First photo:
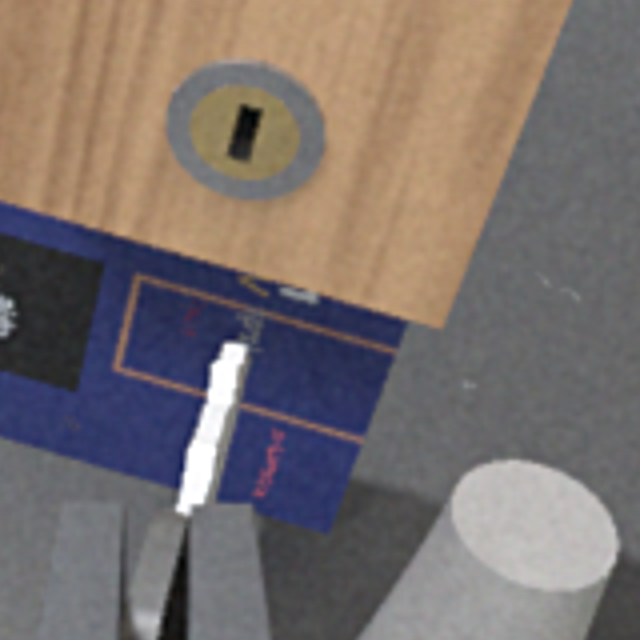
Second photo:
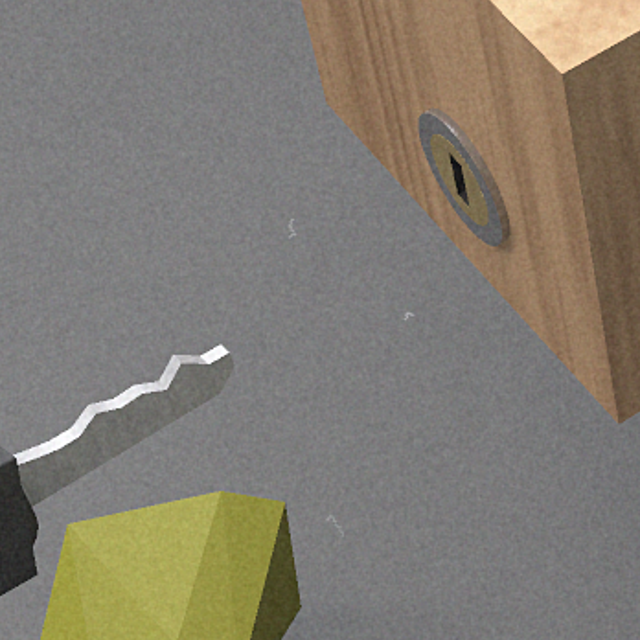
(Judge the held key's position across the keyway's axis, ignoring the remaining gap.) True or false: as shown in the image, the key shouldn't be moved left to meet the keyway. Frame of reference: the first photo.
False
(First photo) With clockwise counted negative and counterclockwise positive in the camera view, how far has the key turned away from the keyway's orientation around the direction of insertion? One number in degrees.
+12°
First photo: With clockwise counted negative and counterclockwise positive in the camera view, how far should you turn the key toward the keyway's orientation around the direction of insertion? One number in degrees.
-12°
